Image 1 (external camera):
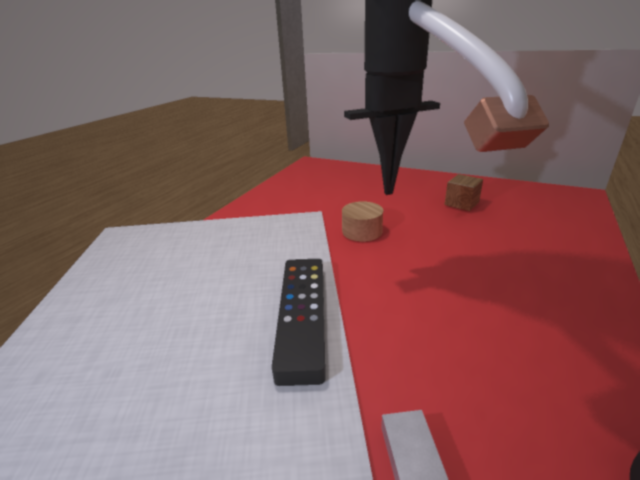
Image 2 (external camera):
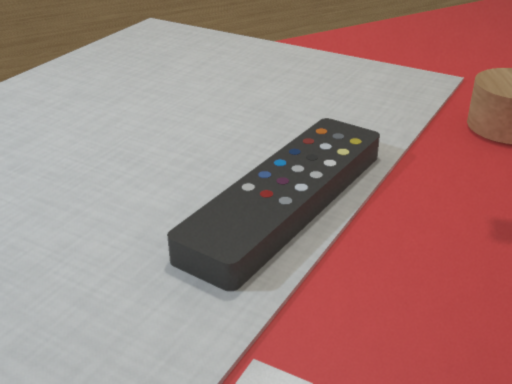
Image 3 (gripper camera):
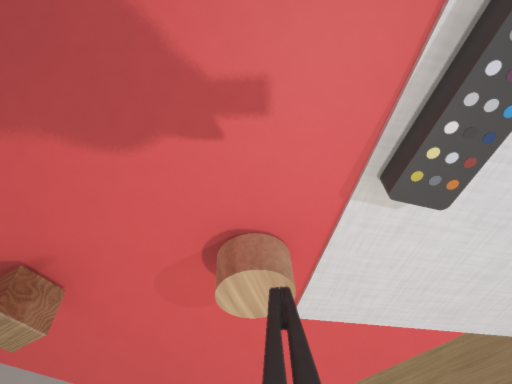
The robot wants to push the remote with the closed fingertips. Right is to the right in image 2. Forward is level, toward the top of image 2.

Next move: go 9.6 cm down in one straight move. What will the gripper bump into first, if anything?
The table
